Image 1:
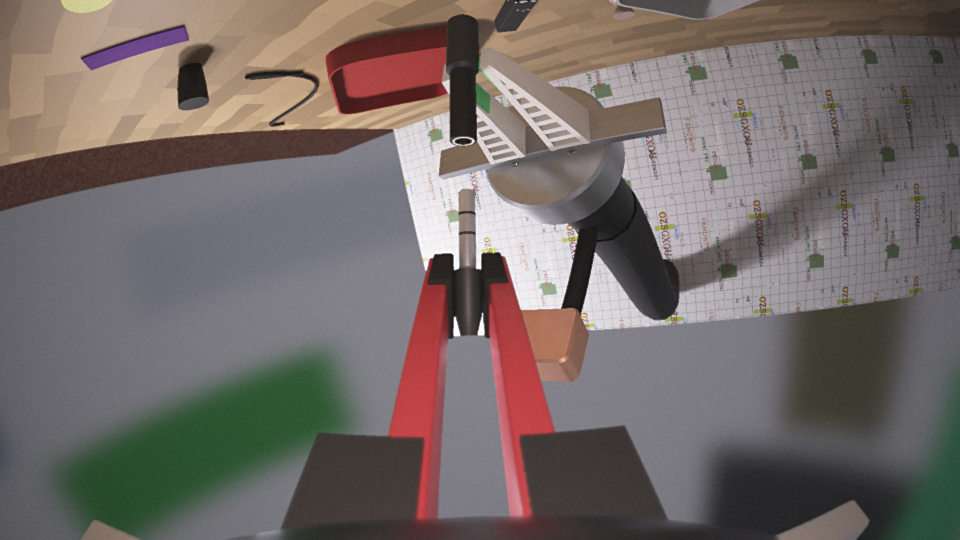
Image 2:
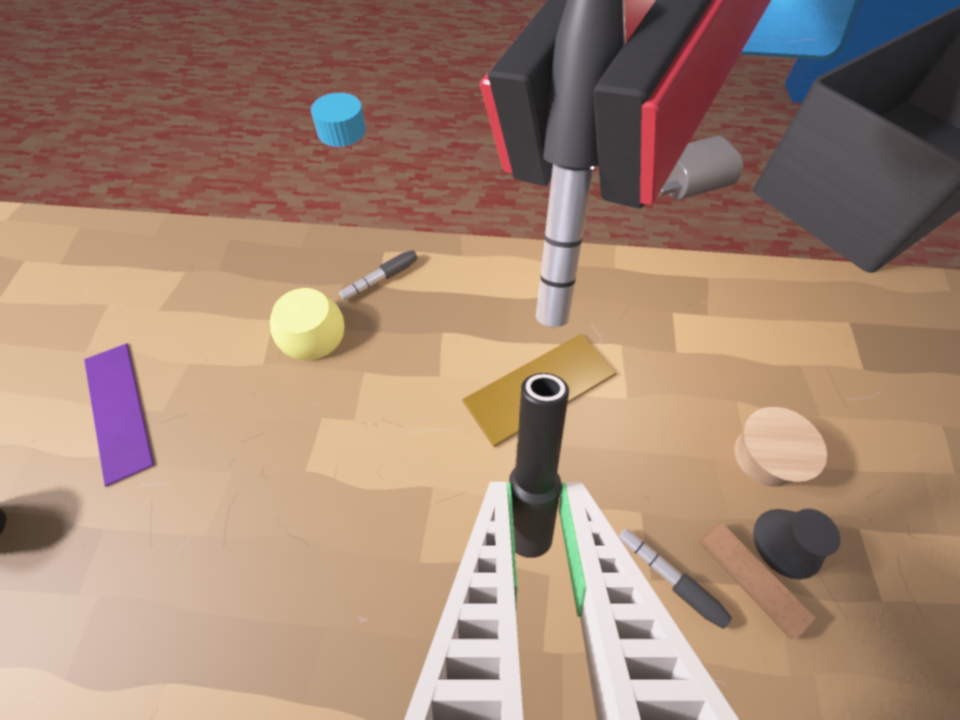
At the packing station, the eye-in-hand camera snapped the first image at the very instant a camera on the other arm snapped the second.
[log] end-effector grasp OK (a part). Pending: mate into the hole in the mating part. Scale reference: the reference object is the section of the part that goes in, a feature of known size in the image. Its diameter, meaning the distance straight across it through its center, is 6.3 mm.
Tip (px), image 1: (466, 190)
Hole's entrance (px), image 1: (463, 141)
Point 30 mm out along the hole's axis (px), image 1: (464, 217)
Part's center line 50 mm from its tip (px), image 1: (468, 326)
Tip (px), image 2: (552, 322)
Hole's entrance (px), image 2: (545, 387)
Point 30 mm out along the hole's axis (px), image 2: (558, 264)
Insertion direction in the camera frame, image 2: [0.00, 0.78, 0.62]
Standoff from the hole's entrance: 19.0 mm
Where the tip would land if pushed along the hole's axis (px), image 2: (544, 395)
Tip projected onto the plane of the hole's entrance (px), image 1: (466, 143)

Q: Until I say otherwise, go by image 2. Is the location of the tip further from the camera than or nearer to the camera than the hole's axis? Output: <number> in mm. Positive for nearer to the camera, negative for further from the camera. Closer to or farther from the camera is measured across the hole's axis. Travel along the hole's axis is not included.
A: 2.5

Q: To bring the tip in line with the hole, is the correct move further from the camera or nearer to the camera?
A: Further

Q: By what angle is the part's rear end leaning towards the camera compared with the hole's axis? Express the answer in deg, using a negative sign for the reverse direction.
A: -4

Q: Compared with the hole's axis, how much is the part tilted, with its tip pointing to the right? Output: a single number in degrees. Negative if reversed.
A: -1
